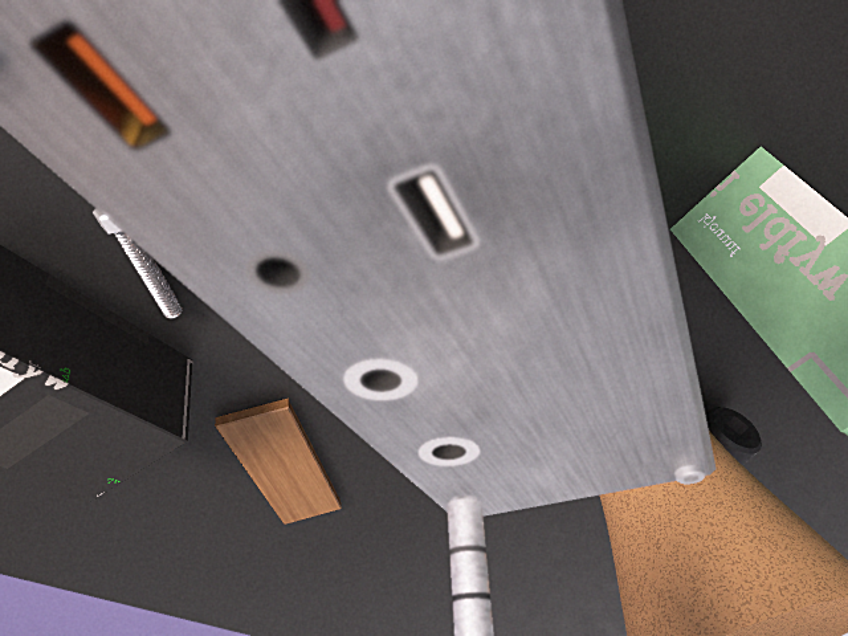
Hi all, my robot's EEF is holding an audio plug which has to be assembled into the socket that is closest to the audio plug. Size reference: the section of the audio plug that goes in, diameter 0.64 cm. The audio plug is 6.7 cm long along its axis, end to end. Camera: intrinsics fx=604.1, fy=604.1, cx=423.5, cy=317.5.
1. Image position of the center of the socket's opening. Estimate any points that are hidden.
(449, 452)

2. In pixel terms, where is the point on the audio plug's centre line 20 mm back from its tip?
(472, 618)

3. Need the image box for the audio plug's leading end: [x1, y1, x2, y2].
[452, 495, 475, 502]

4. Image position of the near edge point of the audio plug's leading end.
(463, 495)

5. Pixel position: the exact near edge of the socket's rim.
(448, 443)

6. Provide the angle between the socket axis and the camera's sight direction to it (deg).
63°

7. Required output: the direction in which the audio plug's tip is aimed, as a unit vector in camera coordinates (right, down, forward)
[-0.04, -0.83, 0.56]

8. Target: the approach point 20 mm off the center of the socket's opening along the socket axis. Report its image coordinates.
(453, 556)

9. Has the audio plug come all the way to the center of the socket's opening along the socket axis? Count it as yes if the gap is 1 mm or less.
No

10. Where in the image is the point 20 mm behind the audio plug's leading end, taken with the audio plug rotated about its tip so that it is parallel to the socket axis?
(470, 616)

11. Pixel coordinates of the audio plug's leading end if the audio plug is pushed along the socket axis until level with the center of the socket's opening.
(461, 451)

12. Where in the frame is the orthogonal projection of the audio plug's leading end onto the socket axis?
(451, 499)

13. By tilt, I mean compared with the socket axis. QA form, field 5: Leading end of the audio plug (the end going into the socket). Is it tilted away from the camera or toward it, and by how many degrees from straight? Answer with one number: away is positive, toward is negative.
-5°
